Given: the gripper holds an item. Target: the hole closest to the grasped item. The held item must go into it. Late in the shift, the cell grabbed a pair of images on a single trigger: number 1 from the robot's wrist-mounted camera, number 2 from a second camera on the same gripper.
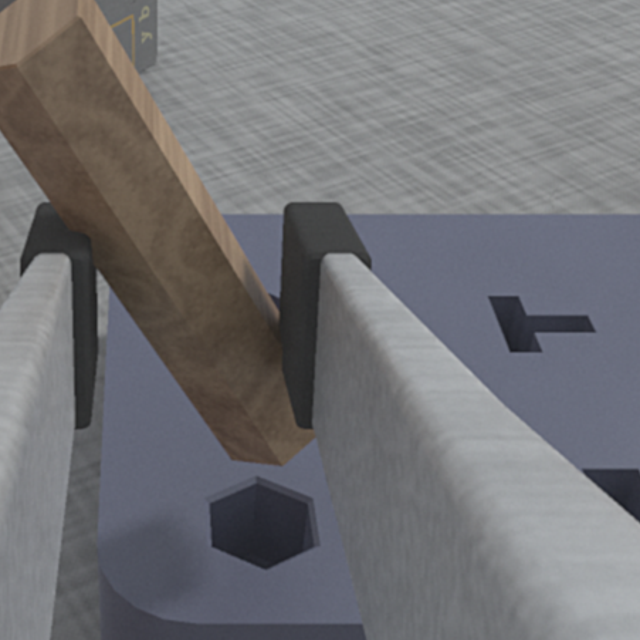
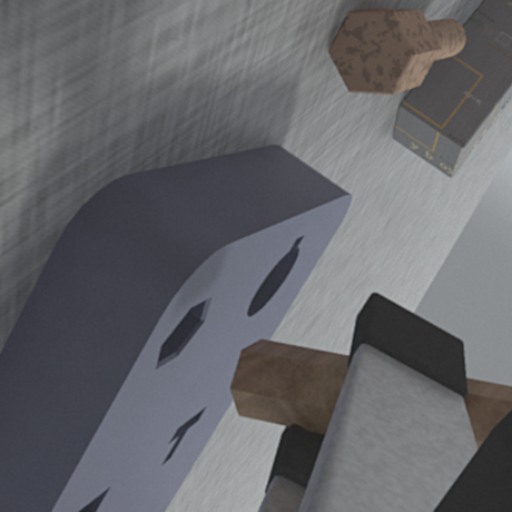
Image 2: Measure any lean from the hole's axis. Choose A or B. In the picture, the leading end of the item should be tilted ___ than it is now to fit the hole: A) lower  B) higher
B
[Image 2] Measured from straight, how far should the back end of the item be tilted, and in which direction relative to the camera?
18°, away from the camera
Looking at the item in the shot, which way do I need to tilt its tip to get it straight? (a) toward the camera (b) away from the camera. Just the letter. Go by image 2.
a
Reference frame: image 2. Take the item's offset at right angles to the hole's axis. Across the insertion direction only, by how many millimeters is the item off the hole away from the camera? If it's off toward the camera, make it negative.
+3.6 mm
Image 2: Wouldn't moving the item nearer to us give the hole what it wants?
Yes
